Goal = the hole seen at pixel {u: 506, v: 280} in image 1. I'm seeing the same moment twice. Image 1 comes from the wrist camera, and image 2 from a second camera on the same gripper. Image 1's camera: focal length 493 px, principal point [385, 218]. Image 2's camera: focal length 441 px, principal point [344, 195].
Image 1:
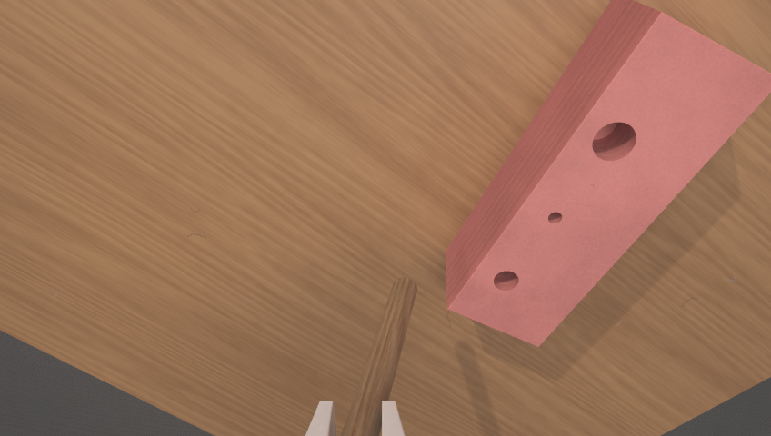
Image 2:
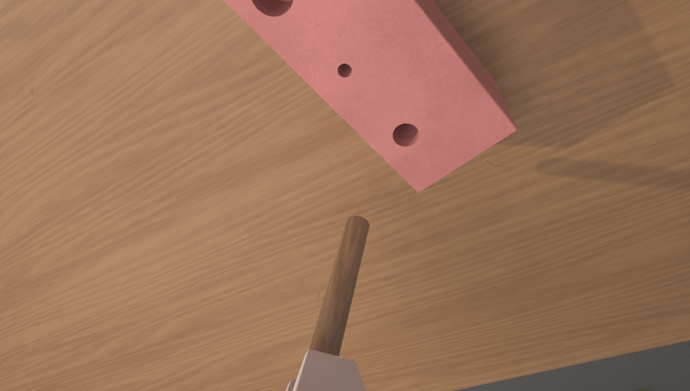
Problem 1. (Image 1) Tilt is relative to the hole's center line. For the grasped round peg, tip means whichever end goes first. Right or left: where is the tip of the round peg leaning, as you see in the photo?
right

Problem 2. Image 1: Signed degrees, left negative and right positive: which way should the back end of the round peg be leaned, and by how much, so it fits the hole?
+6.4°

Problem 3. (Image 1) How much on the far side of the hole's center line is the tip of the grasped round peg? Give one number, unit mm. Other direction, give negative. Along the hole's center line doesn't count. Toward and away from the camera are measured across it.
-6

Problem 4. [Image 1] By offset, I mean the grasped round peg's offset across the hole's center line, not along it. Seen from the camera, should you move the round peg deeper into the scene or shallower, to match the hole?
Deeper

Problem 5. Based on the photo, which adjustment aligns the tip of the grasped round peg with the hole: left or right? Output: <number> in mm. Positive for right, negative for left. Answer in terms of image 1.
+35

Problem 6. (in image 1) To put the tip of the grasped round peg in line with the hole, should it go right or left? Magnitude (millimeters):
Right, 35 mm

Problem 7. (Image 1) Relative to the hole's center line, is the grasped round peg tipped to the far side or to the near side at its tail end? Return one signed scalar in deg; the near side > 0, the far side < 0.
+5.8

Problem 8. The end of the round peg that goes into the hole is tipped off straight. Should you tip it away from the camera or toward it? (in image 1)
toward
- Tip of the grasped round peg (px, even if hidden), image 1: [405, 287]
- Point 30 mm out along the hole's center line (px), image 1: [518, 341]
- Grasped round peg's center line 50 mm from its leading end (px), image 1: [372, 394]
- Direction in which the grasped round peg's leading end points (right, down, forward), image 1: [0.20, -0.43, 0.88]
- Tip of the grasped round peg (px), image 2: [357, 223]
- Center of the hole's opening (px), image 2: [405, 135]
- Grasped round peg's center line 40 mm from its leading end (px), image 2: [333, 316]
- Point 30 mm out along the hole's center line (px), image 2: [408, 188]
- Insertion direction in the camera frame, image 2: [0.08, -0.61, 0.79]
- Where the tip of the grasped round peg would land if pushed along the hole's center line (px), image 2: [359, 208]
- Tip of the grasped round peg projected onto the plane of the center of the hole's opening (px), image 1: [406, 271]

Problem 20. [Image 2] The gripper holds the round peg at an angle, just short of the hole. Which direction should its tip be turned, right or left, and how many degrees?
Left, 7.3 degrees
